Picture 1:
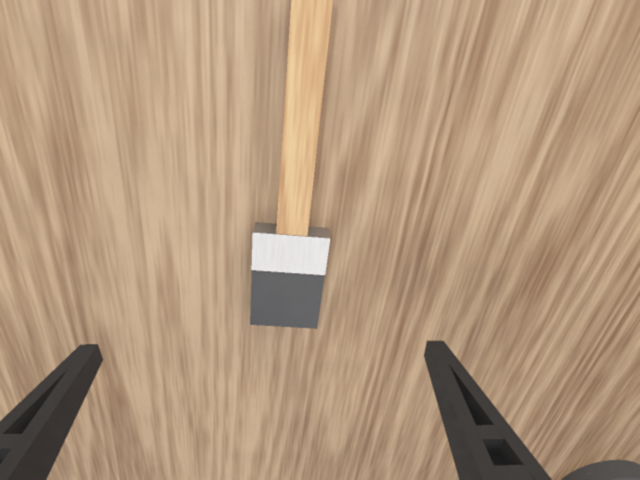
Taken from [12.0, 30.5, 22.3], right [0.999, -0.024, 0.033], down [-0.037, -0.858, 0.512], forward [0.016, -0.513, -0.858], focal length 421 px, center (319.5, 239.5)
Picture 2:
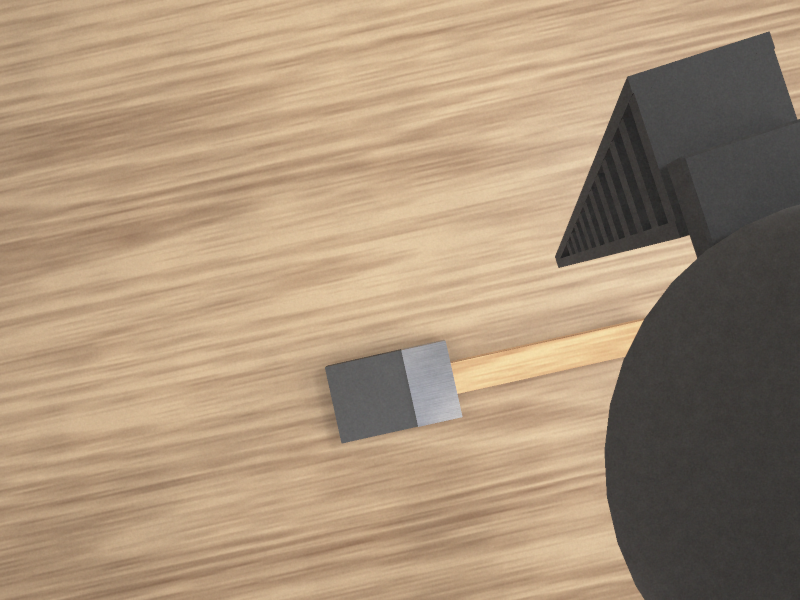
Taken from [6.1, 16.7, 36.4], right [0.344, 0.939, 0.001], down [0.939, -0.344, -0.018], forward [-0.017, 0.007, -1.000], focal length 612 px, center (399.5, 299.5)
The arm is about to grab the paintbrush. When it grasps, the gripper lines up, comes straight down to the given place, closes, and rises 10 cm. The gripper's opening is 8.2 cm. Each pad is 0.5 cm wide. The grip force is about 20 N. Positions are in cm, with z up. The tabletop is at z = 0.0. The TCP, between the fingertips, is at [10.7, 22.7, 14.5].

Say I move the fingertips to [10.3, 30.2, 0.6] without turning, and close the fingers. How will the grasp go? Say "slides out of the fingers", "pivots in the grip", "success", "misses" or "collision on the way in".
success

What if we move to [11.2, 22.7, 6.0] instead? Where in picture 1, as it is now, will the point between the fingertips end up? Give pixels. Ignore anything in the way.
[293, 203]

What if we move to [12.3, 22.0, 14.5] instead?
[329, 366]

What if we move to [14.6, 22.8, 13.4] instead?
[408, 311]

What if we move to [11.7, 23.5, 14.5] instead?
[303, 324]
